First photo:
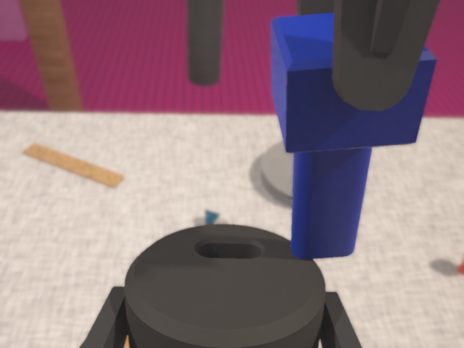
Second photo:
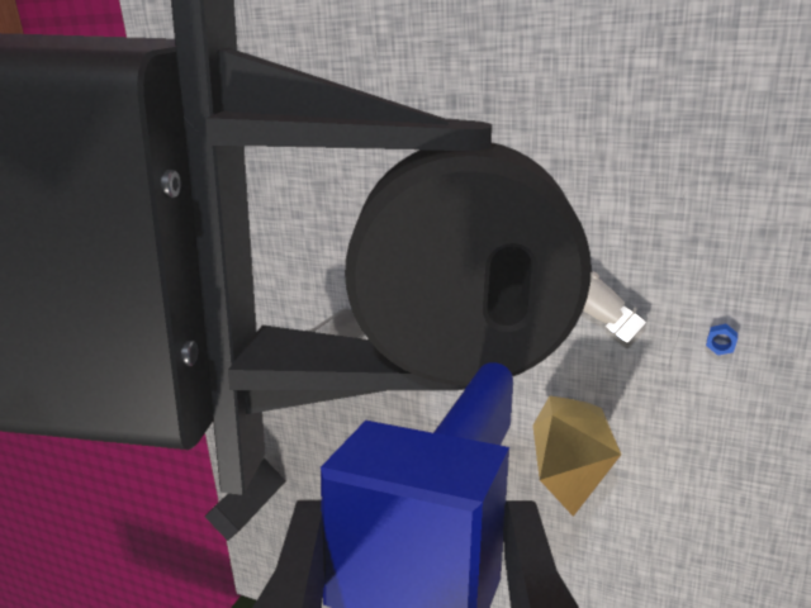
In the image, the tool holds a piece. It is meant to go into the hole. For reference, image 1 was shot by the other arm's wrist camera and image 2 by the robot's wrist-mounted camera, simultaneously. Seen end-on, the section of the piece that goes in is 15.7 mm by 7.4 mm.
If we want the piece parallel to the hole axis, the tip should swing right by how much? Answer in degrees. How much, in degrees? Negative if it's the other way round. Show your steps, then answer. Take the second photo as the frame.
Tip at [494, 399]
50 mm back along its center line: [403, 546]
If it were straight, that would be at [517, 594]
The difference has a component of 104.0 px left
At about 7.48 px/mm, that's 104.0 / 7.48 = 13.9 mm
Its back end leans asin(13.9 / 50) = 16° that way, so its tip points right
Final answer: -16

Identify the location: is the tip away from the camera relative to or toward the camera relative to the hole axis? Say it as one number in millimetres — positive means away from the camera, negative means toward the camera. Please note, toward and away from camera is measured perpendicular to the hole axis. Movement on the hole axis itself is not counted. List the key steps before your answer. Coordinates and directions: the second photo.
The second photo: tip at [494, 399], hole at [509, 288]
The first photo: tip at [322, 247], hole at [229, 248]
Let g be the gap along the axis, d the offset away from the second photo's camera, and s the offset to the right in the second photo
s ≈ -6.2 mm
In the second photo it looks 20.6 mm out along the axis: 0.39 g + 0.92 d + 0.05 s = 20.6
In the first photo it looks 0.8 mm out along the axis: 0.86 g + 0.11 d + 0.5 s = 0.8
Solving: g = 1.7 mm, d = 22.0 mm
Final answer: 22.0

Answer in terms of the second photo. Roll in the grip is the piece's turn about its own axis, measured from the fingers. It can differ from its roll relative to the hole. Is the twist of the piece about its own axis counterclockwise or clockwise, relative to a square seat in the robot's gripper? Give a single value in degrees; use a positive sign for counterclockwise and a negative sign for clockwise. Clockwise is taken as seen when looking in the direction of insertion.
-1

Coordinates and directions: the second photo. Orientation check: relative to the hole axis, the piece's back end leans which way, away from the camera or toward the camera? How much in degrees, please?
Toward, 9°
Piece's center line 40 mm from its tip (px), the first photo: [336, 104]
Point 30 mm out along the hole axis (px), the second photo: [526, 365]
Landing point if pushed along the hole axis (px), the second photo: [493, 395]
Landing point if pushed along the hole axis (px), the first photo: [321, 253]

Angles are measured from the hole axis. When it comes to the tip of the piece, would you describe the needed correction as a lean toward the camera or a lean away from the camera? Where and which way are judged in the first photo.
Toward

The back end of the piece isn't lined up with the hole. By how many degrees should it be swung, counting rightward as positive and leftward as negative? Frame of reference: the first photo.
+3°
